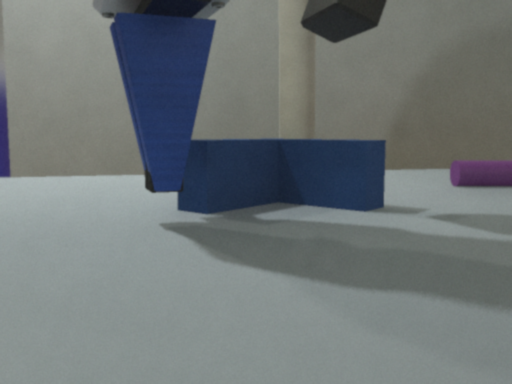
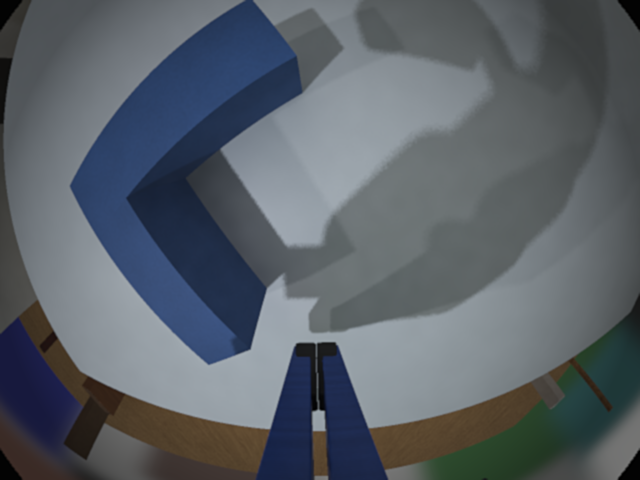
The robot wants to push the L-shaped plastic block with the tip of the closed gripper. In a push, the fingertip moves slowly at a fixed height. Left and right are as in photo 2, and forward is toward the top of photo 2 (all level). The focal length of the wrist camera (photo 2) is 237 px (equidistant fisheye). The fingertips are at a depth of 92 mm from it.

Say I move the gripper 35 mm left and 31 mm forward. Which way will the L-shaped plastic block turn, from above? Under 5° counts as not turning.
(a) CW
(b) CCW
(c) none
a
